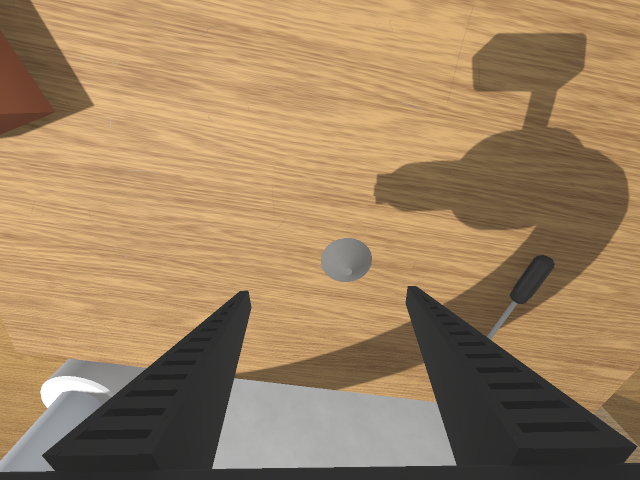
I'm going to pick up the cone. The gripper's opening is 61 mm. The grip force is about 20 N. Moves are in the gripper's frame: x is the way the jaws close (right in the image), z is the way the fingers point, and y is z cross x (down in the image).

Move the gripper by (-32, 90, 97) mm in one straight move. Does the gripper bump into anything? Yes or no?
No
